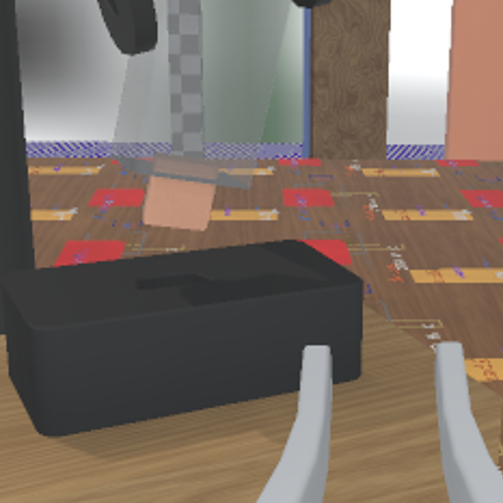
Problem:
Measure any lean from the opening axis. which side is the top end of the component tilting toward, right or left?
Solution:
right
